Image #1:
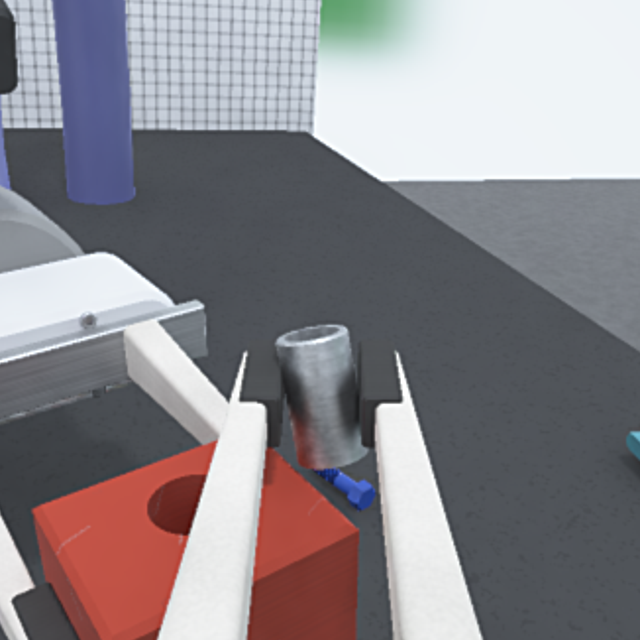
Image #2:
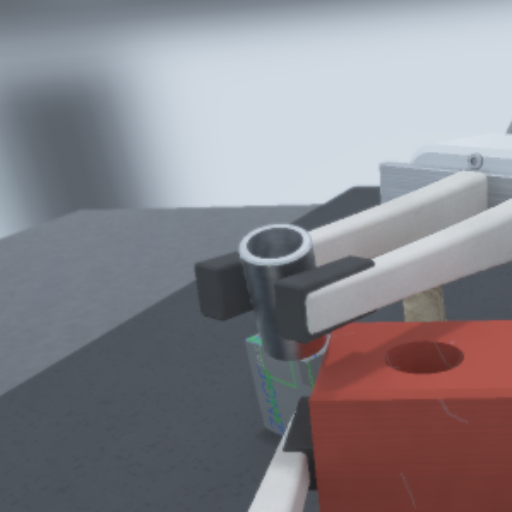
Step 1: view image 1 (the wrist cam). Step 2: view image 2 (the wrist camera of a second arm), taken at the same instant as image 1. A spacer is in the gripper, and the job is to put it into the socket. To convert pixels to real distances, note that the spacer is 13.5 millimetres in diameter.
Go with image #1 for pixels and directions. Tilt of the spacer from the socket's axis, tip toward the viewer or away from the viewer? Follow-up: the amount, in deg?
17° toward
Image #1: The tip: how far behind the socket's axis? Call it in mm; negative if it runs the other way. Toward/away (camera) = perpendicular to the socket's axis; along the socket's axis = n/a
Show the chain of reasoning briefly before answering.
Image #1: tip at (332, 454), socket at (194, 503)
Image #2: tip at (295, 339), socket at (423, 356)
Let g be the gap along the axis, d the offset away from image #1's camera, and s the offset to the right in image #1
s ≈ 25.6 mm
In image #1 it looks 5.6 mm out along the axis: 0.78 g + 0.63 d - 0.07 s = 5.6
In image #2 it looks 4.2 mm out along the axis: 0.91 g - 0.35 d + 0.2 s = 4.2
Solving: g = 2.4 mm, d = 8.8 mm
=> 8.8
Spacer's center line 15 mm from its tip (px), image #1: (319, 378)
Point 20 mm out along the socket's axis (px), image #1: (186, 407)
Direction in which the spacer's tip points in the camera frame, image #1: [0.17, 0.97, 0.17]
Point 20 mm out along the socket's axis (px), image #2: (421, 261)
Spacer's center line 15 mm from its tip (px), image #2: (282, 280)
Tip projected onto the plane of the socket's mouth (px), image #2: (296, 349)
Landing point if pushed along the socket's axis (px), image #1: (332, 464)
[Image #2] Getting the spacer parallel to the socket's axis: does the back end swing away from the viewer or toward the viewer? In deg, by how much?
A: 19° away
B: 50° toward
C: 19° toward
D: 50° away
A
